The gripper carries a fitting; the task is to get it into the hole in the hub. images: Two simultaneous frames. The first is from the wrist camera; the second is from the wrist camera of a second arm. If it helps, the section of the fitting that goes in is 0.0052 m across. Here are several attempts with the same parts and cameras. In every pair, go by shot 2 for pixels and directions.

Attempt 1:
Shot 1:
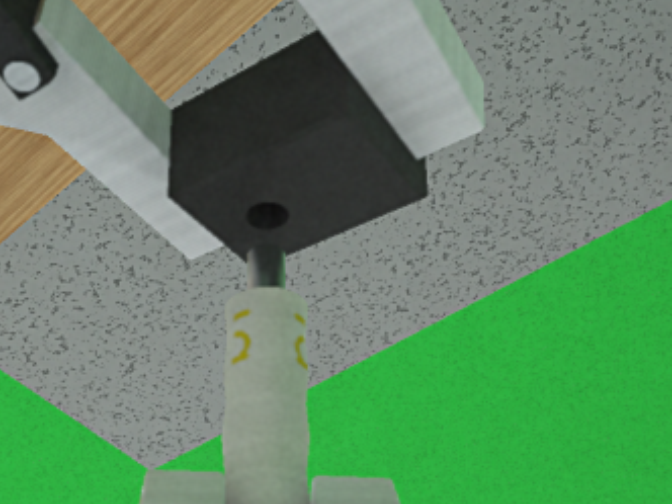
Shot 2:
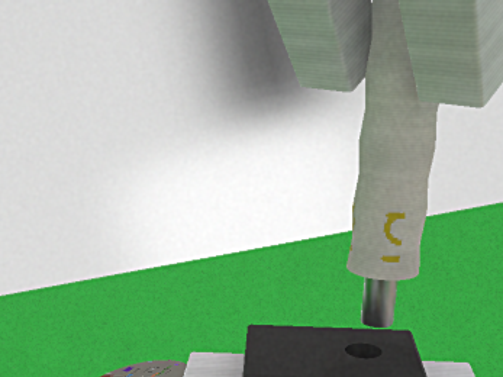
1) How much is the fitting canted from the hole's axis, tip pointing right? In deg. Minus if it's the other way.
-0.9

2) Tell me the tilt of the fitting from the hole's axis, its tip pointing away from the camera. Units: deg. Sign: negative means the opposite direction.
-1.8

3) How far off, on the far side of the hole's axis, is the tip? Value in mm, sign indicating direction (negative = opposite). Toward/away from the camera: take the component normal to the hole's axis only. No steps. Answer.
3.0

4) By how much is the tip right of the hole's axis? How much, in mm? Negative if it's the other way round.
1.6

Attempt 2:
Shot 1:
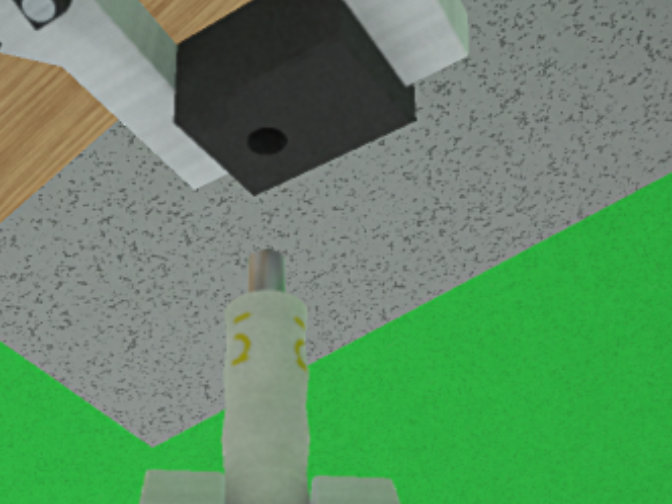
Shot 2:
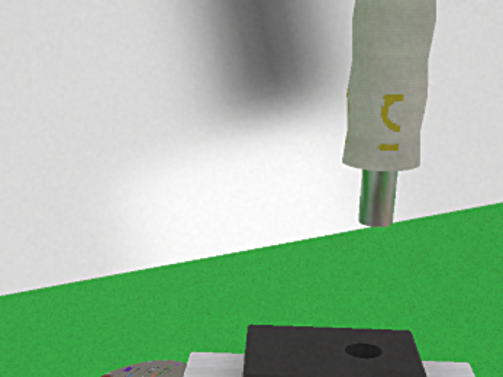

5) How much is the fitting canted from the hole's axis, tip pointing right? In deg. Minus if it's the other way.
0.0

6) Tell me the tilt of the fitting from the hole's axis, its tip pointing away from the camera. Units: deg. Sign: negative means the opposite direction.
0.0

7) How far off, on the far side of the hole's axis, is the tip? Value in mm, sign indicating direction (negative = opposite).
0.0

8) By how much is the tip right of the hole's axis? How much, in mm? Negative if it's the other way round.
0.0
